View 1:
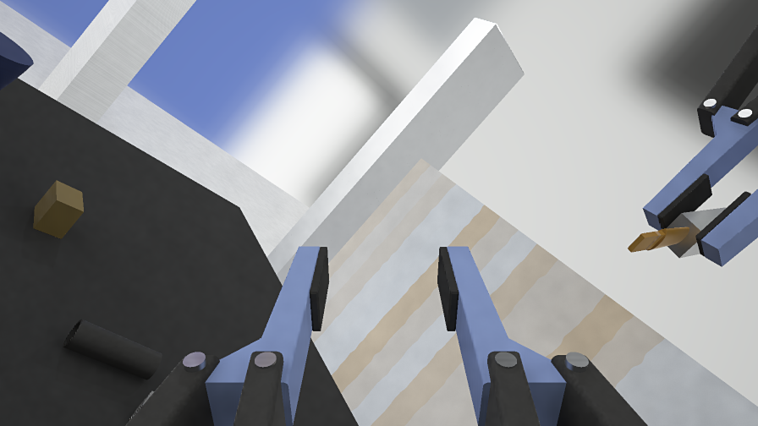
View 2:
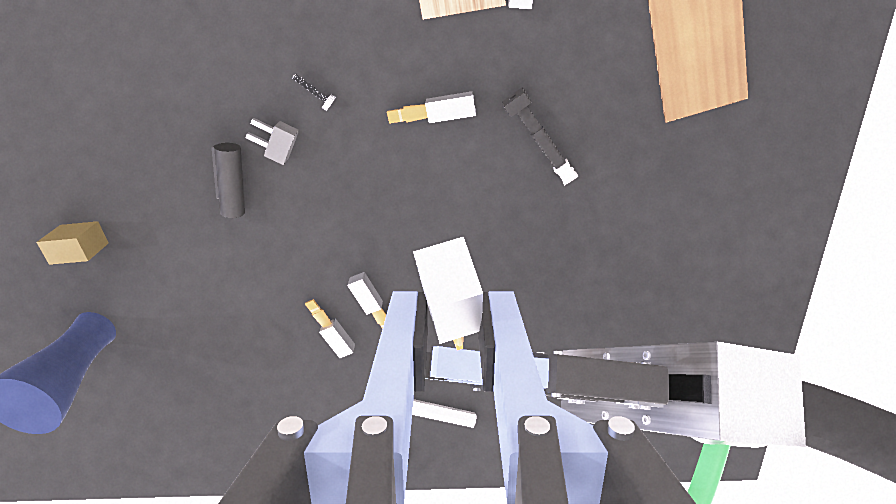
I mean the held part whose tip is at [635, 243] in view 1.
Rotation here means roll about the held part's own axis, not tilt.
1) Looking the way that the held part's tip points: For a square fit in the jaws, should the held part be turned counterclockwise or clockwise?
clockwise
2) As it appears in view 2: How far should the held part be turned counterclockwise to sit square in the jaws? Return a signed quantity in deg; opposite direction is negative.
-17
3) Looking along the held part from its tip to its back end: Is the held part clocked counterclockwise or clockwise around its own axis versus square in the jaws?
clockwise
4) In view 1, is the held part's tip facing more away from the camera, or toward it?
toward
